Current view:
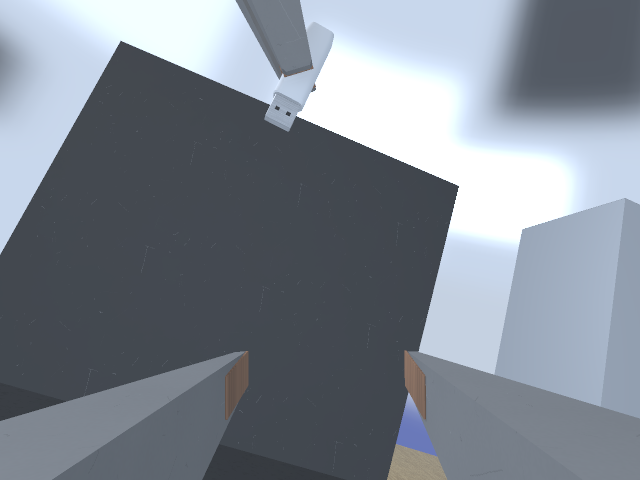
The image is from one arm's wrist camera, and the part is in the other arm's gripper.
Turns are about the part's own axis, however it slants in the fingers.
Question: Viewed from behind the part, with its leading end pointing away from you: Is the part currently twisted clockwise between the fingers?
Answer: no
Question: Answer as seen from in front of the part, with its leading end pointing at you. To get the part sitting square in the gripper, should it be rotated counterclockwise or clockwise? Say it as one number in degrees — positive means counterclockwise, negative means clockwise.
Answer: 21
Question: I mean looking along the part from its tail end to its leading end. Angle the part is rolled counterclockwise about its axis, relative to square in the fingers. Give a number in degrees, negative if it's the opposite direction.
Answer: 21
